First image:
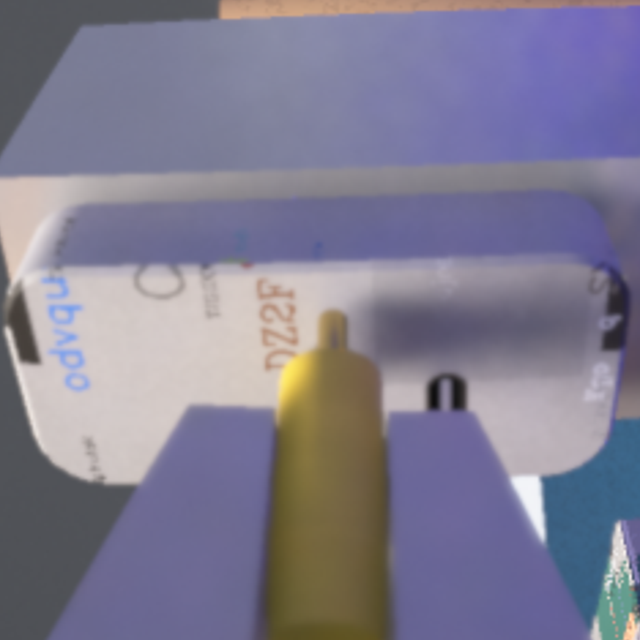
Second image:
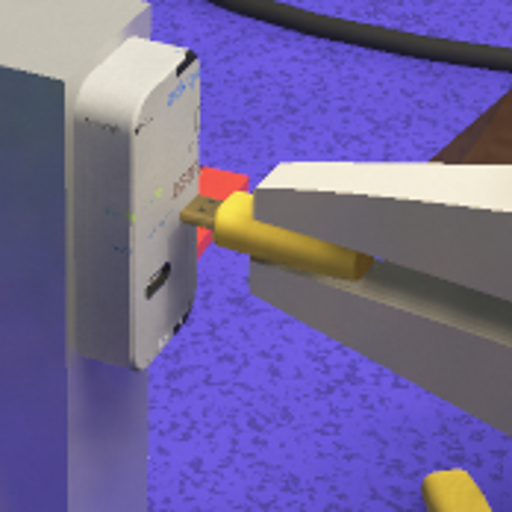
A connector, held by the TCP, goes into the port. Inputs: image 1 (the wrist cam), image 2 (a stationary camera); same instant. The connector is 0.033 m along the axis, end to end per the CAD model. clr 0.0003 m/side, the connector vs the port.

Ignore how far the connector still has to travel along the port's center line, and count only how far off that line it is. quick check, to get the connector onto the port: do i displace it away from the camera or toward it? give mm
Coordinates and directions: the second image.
toward the camera, 2.1 mm

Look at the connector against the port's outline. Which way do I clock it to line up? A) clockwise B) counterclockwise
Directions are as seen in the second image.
B
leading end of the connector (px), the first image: x=332, y=346
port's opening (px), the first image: x=445, y=413
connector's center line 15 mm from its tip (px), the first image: x=329, y=472
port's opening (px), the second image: x=158, y=280
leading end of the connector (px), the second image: x=188, y=207
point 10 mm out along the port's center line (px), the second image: x=210, y=295
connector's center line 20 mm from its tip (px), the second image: x=295, y=236
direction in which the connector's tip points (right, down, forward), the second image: [-0.87, -0.18, 0.45]
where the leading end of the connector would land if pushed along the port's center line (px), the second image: x=181, y=205
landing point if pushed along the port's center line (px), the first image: x=332, y=336

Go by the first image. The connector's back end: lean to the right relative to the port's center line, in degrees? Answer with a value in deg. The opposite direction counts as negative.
0.3
